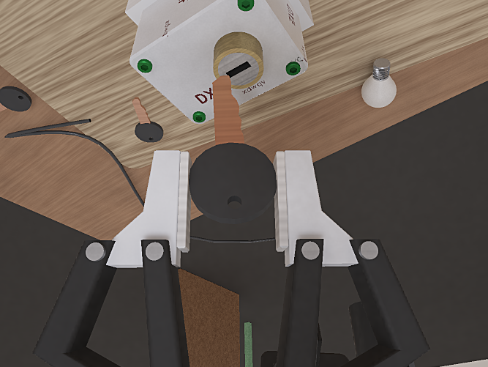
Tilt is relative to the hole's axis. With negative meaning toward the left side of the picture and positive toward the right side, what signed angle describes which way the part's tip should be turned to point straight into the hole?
+4°
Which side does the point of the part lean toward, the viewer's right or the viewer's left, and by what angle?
The viewer's left, 4°
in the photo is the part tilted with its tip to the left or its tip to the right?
left
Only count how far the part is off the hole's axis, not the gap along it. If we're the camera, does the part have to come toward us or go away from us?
away from us
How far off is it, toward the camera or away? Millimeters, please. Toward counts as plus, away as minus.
+3 mm
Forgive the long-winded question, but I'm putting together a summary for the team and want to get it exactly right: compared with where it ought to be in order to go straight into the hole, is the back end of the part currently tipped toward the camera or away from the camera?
Away
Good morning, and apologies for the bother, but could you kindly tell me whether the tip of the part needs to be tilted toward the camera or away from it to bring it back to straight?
Away
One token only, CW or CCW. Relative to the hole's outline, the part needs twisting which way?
CCW
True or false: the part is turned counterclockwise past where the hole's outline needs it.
False
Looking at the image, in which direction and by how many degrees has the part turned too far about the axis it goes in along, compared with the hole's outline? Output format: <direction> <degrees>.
clockwise 35
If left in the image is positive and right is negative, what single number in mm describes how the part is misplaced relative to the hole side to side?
+5 mm
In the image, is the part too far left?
Yes
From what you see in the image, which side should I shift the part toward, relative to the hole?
The right
